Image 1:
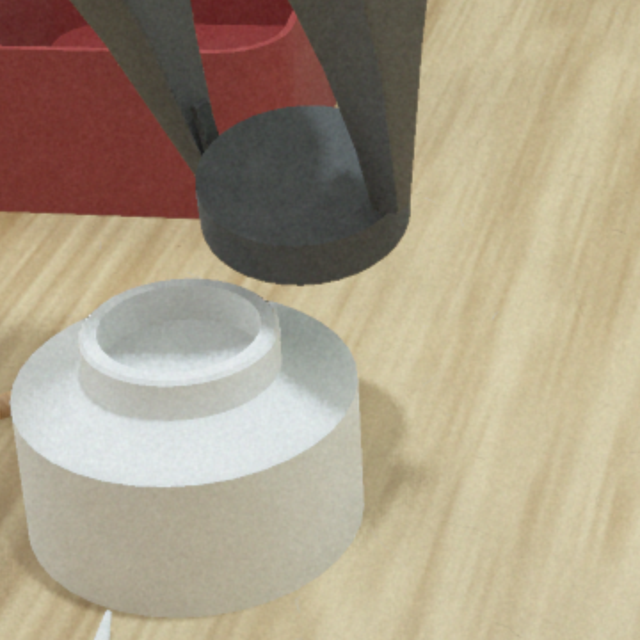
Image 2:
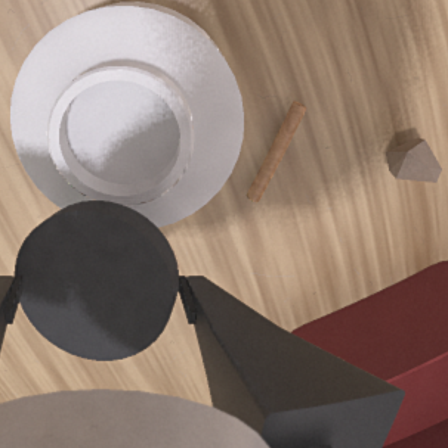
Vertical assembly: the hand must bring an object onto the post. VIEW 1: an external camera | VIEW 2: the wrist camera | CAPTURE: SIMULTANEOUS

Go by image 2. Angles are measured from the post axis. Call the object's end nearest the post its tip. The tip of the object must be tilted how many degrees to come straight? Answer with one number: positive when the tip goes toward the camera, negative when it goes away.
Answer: +8.8°

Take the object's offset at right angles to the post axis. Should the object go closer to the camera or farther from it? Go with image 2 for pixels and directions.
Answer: Closer

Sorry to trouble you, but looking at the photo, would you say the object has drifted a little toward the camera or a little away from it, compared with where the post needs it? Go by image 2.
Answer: away

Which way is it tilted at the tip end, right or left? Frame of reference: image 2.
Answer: right

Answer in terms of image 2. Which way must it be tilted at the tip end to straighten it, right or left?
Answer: left
